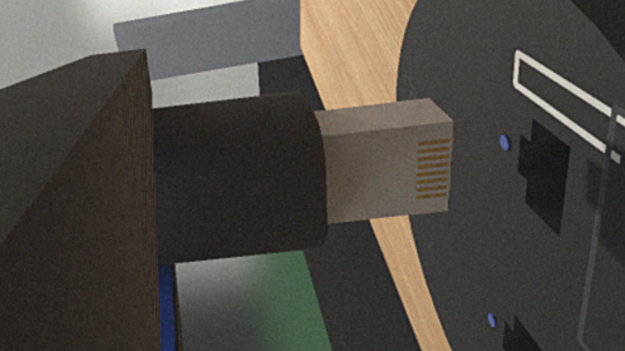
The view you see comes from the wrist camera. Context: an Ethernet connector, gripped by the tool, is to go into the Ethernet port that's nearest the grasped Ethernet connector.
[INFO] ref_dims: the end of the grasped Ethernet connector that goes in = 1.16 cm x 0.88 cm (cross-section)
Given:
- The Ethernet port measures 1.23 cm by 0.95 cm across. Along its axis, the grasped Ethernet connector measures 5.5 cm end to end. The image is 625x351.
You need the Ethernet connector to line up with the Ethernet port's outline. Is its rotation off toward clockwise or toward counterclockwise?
It's off toward counterclockwise.

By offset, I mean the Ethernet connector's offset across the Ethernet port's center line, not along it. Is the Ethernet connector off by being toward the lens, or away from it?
Toward the lens, 2 mm.

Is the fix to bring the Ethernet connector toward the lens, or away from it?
Away from the lens, 2 mm.

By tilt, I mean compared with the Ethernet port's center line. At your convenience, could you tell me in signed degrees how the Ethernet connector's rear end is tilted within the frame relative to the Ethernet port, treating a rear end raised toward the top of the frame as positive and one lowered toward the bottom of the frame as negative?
+3°

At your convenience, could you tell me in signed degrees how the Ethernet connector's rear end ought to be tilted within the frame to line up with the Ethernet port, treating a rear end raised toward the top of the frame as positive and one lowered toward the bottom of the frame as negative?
-3°

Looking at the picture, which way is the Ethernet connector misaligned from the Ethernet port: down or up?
Up

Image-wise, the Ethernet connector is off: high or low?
High
